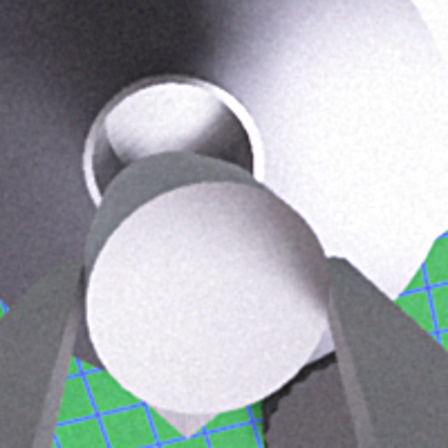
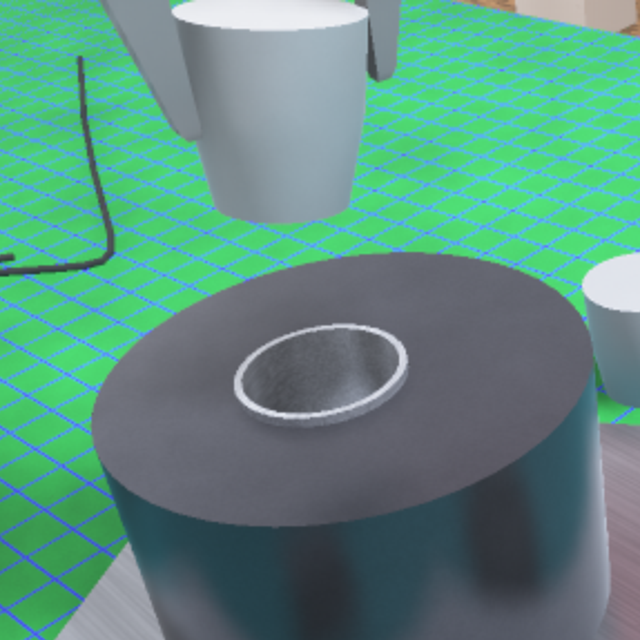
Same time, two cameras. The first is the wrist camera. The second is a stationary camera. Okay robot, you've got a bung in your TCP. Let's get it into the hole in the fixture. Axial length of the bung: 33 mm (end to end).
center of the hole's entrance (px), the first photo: (173, 165)
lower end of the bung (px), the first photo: (171, 225)
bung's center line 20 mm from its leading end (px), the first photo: (193, 267)
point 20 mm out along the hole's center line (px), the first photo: (171, 199)
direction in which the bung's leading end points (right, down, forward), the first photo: [-0.18, -0.33, 0.92]
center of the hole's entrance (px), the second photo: (320, 369)
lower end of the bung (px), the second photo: (282, 202)
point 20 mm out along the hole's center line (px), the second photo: (300, 279)
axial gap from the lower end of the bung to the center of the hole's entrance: 35.2 mm
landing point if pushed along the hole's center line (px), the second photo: (319, 366)
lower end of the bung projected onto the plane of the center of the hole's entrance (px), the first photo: (175, 159)

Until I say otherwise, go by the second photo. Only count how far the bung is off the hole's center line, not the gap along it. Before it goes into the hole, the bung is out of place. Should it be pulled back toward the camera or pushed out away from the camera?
Pulled back

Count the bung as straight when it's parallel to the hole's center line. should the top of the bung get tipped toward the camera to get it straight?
yes

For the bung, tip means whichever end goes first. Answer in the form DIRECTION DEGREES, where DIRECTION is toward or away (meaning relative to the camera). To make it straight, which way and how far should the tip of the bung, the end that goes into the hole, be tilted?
away 6

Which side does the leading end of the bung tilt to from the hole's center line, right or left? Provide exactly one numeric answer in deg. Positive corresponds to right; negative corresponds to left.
-9

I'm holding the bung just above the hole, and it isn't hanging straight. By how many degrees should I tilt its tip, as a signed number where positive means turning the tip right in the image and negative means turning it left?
9°

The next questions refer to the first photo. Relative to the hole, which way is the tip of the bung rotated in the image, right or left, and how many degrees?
Left, 10 degrees
